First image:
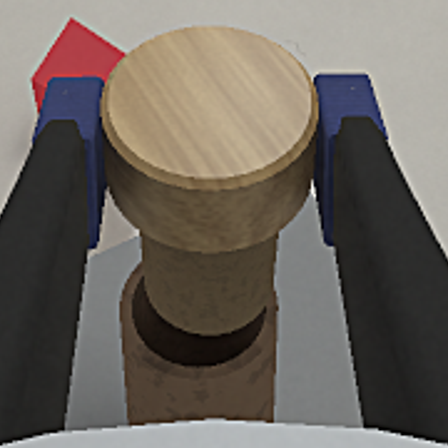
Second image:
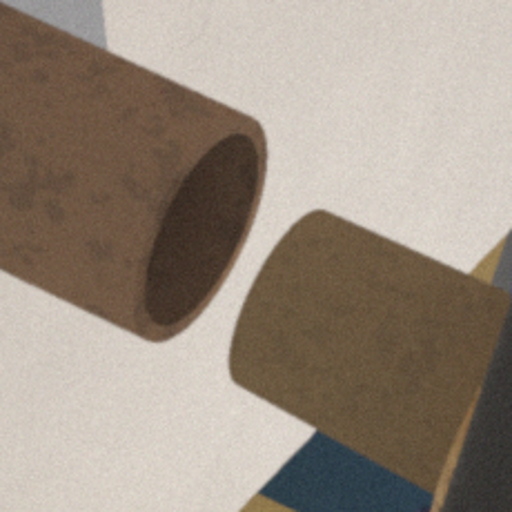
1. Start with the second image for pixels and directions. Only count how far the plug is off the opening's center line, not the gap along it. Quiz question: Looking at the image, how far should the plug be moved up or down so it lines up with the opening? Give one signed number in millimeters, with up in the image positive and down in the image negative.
+2.8 mm

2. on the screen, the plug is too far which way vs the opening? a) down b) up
a

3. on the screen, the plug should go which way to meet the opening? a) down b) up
b

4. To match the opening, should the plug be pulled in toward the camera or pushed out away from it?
Pushed out

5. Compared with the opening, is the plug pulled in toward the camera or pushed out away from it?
Pulled in
